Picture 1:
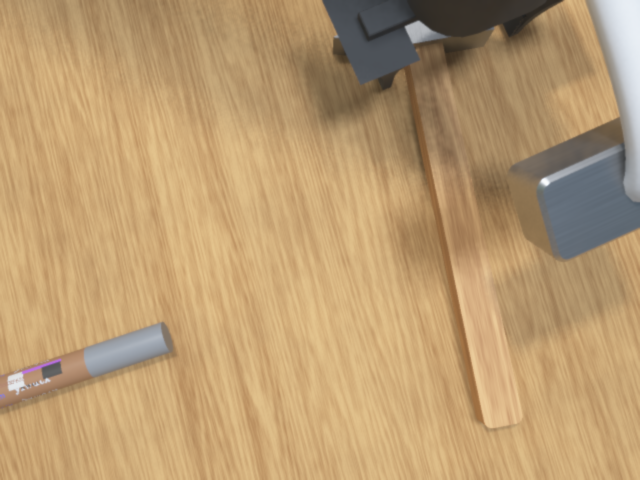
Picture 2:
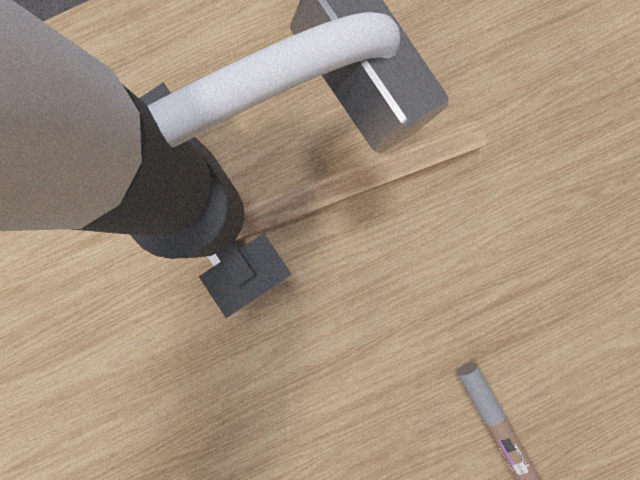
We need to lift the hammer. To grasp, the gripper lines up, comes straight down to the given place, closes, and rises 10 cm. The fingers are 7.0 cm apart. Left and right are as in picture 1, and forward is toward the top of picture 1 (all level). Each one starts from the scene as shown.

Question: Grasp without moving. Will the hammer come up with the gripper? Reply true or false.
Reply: true

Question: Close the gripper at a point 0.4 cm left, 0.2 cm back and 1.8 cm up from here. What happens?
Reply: The fingers miss it, and close on air.

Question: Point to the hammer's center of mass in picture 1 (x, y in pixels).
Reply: (428, 56)
